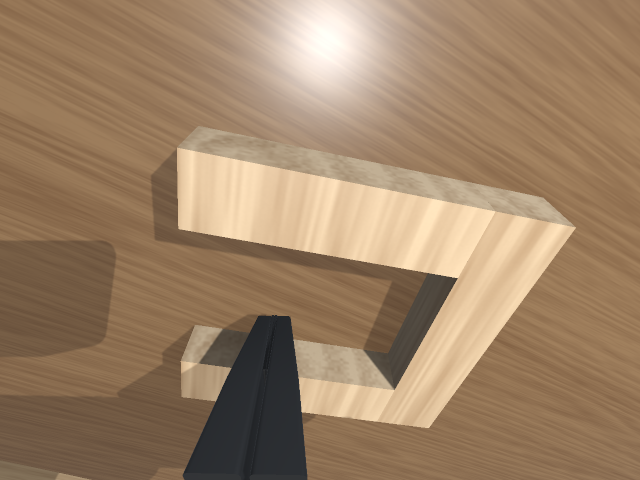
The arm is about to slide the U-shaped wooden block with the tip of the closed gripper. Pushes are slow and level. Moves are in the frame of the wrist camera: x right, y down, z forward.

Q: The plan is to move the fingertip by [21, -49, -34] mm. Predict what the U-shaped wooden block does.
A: It slides, and turns clockwise by about 15° (seen from above).

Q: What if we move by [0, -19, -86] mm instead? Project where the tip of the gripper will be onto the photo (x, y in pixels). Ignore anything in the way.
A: [177, 337]
